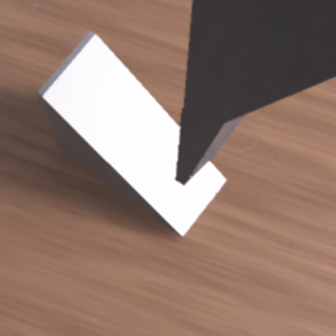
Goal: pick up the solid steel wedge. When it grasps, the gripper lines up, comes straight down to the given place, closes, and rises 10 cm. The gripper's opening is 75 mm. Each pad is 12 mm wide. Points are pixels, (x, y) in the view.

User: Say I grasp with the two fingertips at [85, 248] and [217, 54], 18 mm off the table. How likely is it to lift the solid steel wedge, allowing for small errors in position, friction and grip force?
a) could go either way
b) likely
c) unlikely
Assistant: a
